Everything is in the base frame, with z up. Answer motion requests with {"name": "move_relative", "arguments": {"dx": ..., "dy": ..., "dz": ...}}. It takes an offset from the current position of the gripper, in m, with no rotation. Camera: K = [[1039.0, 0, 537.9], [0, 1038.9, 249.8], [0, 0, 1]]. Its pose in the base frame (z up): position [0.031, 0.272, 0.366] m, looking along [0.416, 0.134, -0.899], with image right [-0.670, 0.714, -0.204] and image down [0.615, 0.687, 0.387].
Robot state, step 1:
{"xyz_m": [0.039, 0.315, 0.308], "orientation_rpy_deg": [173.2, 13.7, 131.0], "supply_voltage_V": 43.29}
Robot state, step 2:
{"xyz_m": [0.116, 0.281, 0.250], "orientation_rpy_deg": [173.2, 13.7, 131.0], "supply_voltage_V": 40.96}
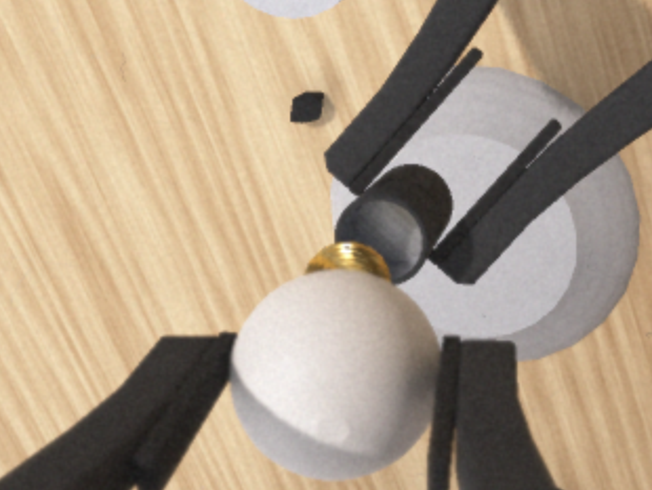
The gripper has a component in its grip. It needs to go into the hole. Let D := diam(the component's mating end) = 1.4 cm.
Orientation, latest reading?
[173.2, 13.7, 131.0]

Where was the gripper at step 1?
[0.039, 0.315, 0.308]

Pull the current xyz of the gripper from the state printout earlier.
[0.116, 0.281, 0.250]

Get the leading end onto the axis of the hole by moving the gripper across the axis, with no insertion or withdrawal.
{"name": "move_relative", "arguments": {"dx": -0.003, "dy": 0.000, "dz": -0.001}}

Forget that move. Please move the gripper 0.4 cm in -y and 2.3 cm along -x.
{"name": "move_relative", "arguments": {"dx": -0.023, "dy": -0.004, "dz": 0.000}}
